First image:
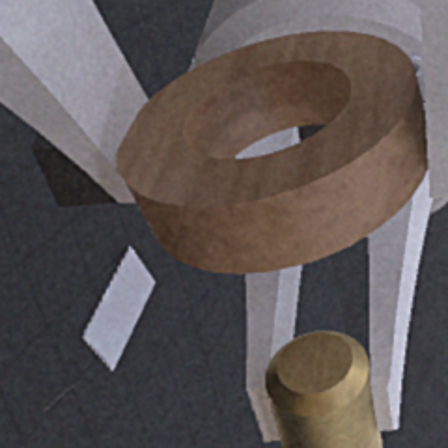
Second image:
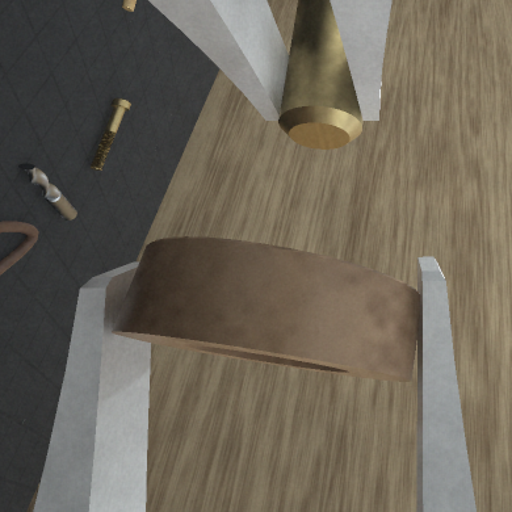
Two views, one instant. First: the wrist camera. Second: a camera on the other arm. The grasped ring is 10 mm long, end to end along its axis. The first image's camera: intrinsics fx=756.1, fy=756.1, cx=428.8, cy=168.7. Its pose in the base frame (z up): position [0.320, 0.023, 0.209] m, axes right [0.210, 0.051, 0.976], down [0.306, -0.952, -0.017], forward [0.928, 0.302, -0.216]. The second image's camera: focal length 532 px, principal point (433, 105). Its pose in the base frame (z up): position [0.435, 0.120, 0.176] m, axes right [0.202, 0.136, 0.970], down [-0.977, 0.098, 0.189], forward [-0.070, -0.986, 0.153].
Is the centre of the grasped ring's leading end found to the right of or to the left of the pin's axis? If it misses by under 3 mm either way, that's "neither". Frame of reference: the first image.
neither

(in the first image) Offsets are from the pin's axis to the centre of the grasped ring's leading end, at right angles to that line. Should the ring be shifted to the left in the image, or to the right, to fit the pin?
It should be shifted to the left.

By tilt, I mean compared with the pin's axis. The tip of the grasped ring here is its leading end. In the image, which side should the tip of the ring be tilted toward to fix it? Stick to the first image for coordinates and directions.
Left

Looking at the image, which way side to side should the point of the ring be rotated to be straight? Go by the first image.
Left

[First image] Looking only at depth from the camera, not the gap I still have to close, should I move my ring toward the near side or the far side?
Toward the near side.

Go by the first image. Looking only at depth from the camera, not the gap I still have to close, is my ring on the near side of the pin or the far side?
It's on the far side.
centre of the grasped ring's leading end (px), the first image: (292, 171)
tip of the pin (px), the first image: (315, 361)
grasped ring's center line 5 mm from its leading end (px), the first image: (280, 138)
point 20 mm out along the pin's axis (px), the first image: (290, 253)
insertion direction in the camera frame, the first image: [0.06, 0.80, 0.60]
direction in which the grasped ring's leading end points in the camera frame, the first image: [0.19, 0.78, 0.60]
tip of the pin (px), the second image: (319, 136)
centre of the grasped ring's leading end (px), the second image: (289, 277)
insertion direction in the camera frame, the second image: [0.00, -0.87, 0.50]
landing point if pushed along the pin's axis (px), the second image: (311, 110)
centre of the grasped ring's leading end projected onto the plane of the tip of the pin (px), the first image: (321, 310)
